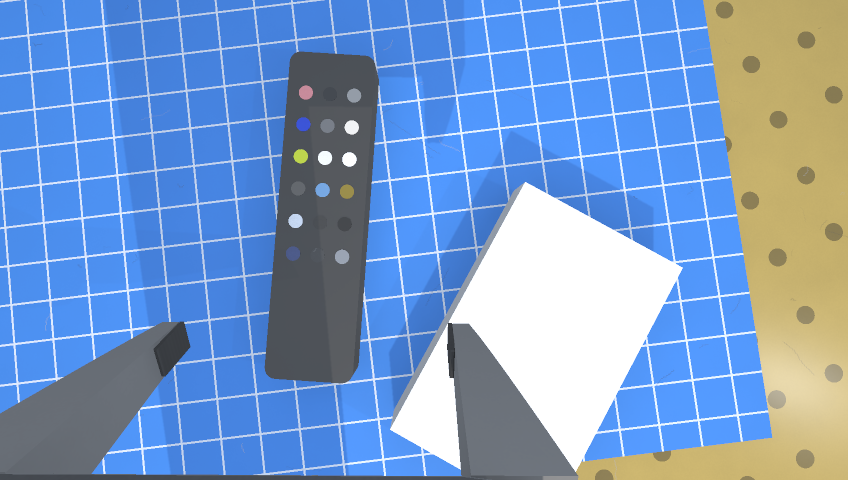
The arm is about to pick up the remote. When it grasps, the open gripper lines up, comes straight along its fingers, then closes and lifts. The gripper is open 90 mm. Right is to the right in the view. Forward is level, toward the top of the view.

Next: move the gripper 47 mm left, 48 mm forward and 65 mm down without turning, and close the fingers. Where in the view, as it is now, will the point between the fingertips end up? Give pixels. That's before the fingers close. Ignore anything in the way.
(259, 215)

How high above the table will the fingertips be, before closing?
9 mm

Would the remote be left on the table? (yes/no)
yes

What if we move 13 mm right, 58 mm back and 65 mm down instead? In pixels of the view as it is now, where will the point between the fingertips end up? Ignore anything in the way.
(376, 428)

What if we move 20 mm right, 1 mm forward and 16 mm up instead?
(369, 340)
